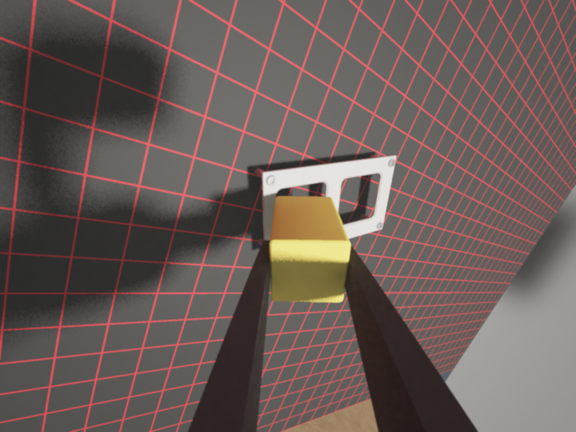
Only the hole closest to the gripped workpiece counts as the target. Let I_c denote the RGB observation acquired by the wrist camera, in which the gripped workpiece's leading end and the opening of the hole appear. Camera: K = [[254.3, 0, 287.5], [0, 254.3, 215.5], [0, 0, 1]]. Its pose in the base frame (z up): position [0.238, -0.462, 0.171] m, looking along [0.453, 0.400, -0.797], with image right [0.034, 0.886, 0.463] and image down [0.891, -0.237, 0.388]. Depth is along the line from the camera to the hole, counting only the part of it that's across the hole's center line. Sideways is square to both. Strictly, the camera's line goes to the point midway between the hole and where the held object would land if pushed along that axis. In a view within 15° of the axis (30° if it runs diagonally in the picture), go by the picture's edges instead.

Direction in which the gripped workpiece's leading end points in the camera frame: [0.01, -0.44, 0.90]
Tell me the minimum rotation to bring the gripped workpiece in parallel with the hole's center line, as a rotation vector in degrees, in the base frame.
[-28, 1, 0]
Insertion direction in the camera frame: [-0.46, -0.39, 0.80]
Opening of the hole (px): [302, 212]
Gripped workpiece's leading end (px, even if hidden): [303, 221]
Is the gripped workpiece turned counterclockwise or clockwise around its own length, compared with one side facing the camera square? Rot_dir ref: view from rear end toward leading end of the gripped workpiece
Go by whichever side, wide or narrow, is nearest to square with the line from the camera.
Clockwise
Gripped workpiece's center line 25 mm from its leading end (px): [305, 240]
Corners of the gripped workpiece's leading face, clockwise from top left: [277, 196], [331, 197], [327, 243], [277, 243]
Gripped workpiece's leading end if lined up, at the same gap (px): [313, 220]
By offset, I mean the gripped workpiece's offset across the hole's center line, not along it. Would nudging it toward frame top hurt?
No
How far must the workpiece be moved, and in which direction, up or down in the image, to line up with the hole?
5 mm up
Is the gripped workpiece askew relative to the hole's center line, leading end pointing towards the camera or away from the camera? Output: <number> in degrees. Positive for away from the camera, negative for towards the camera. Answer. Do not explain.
21
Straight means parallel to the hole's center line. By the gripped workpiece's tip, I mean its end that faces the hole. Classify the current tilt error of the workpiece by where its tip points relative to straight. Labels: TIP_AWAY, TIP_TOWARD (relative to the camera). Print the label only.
TIP_AWAY
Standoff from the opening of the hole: 15 mm
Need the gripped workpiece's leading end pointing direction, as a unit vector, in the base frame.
[0.02, 0.47, -0.88]
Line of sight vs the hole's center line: 39°
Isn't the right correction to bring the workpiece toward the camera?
No
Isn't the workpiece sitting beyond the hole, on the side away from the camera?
No
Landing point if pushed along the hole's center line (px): [293, 213]
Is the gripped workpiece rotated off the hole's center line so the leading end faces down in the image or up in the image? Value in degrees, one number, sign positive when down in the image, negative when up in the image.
-19
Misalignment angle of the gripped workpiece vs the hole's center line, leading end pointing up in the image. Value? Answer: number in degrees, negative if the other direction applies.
19
